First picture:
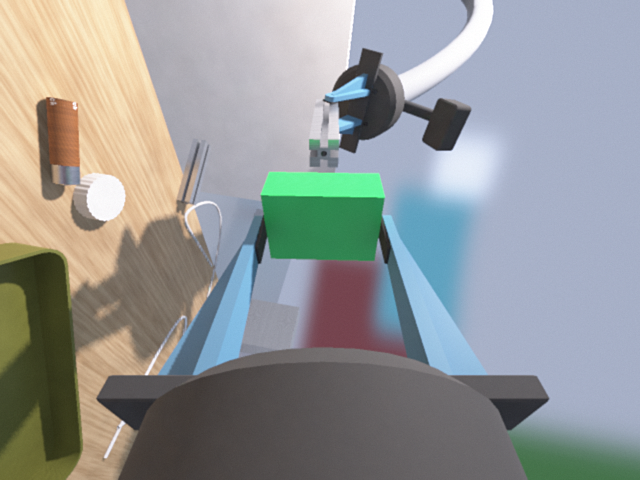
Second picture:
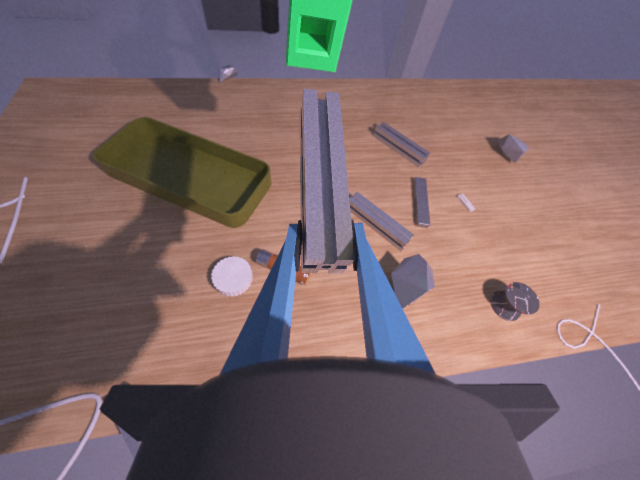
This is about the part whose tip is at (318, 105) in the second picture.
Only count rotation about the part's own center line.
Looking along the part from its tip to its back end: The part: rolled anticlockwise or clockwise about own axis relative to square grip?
anticlockwise
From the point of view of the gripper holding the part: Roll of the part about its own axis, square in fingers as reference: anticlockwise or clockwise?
clockwise
